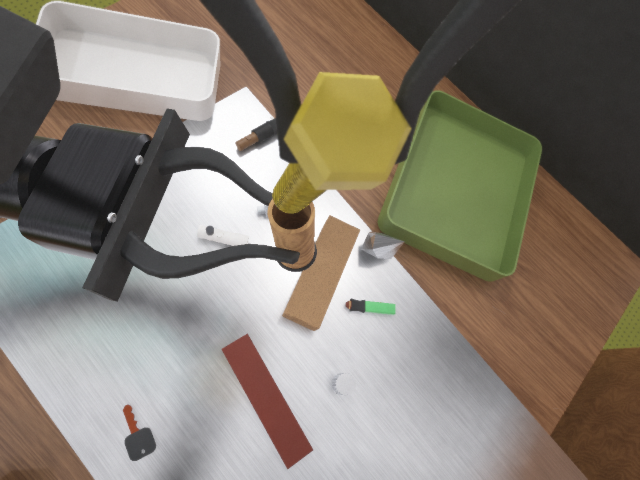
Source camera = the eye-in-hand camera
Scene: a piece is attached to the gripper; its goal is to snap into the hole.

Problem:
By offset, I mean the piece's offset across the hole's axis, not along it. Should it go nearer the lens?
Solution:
Yes
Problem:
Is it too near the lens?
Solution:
No
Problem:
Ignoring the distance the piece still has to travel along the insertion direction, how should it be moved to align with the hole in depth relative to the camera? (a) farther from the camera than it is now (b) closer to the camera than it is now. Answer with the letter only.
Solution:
b
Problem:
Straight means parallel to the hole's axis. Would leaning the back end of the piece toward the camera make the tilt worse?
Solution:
Yes
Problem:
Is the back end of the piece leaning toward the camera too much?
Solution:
Yes
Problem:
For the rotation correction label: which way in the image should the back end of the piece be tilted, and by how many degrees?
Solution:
Left, 11°
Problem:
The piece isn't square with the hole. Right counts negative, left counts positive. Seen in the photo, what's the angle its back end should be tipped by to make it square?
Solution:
11°
